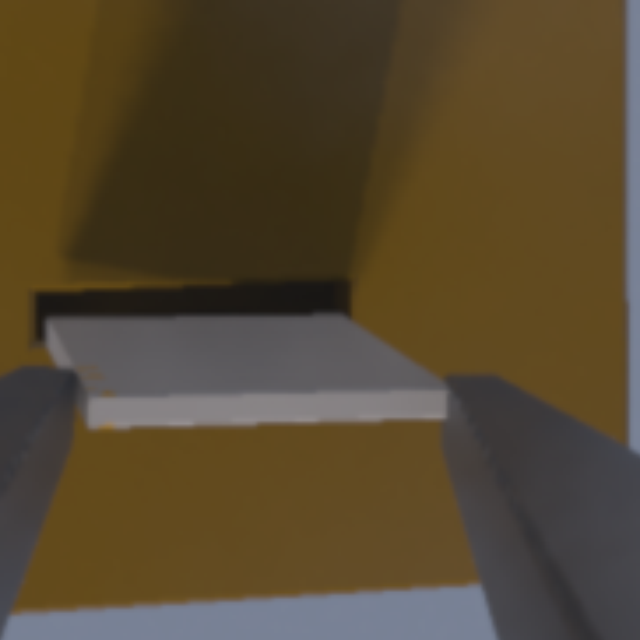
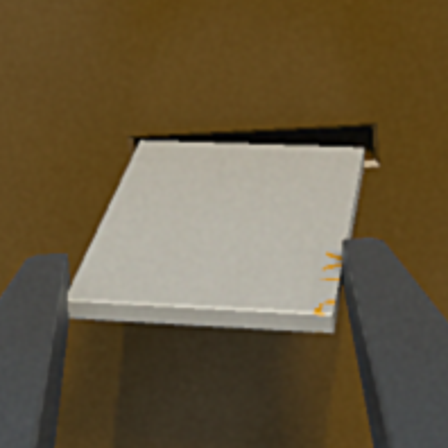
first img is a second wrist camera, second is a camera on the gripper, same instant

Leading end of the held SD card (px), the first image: (197, 329)
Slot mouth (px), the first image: (195, 311)
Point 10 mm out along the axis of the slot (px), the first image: (202, 332)
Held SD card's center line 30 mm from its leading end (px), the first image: (268, 401)
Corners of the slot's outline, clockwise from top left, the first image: (34, 291), (352, 280), (352, 329), (34, 342)
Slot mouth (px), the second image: (253, 151)
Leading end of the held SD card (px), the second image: (251, 152)
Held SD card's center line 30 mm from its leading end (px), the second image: (201, 304)
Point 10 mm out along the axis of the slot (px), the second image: (248, 193)
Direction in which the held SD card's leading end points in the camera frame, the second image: [0.20, -0.38, 0.90]
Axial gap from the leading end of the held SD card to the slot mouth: 2 mm
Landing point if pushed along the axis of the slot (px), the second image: (252, 142)
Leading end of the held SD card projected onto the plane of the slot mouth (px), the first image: (195, 324)
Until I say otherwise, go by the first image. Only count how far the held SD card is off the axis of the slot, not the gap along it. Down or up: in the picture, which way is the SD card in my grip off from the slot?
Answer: down
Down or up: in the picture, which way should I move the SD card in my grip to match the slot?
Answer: up
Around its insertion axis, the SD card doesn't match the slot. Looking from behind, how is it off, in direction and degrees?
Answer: Clockwise by 2.4°
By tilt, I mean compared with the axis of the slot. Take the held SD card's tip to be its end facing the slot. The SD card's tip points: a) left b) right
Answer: a
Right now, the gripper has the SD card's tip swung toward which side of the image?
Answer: Left
